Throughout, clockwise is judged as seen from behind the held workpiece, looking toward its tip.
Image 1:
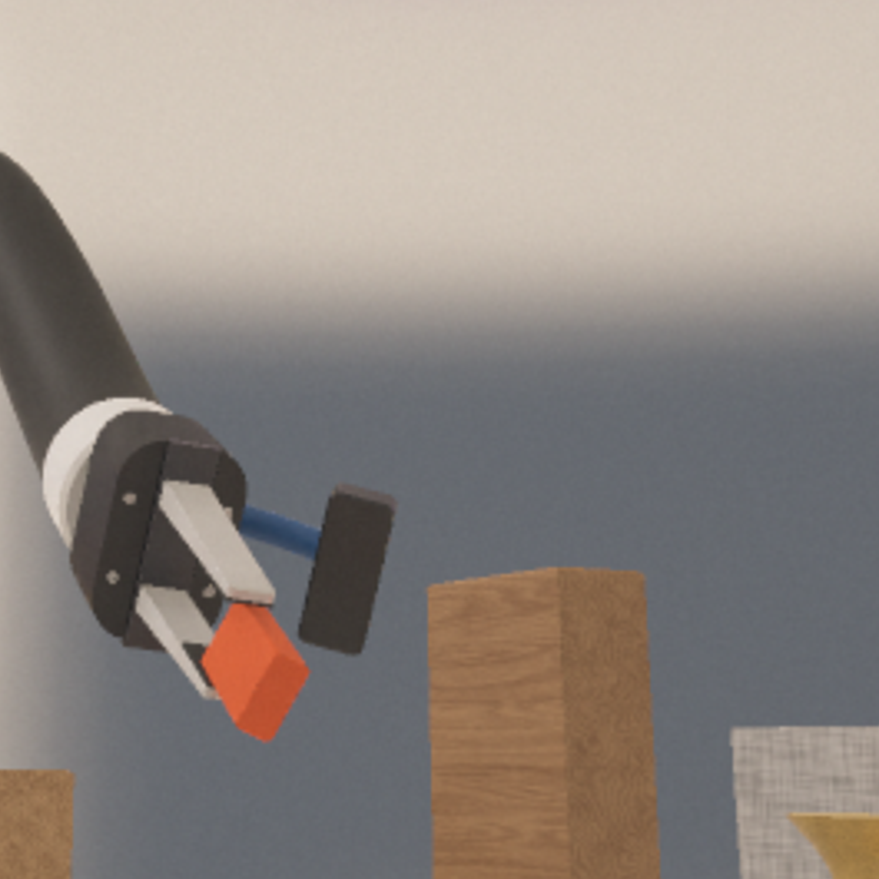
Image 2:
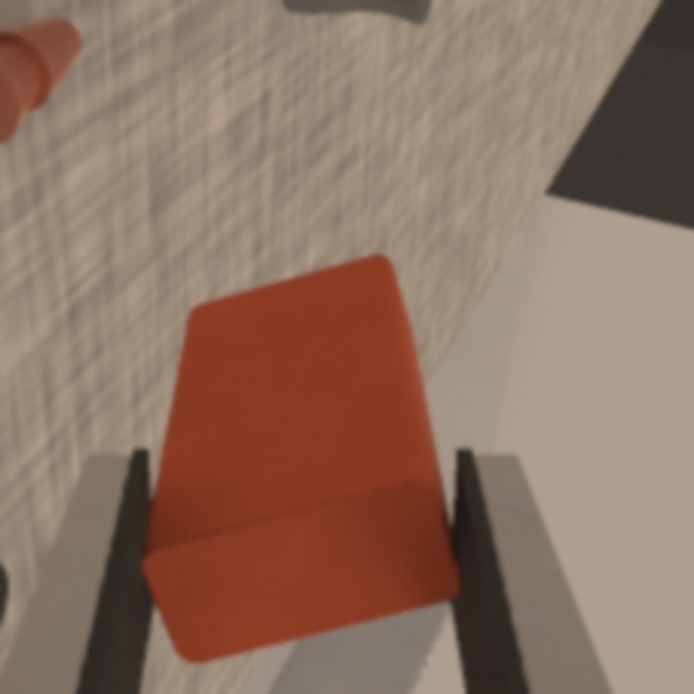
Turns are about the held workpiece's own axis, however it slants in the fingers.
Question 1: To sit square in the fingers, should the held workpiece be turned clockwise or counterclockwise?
Clockwise

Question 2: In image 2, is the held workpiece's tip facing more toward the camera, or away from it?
Away

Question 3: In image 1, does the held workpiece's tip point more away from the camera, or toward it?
Toward

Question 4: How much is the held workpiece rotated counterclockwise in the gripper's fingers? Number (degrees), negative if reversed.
17
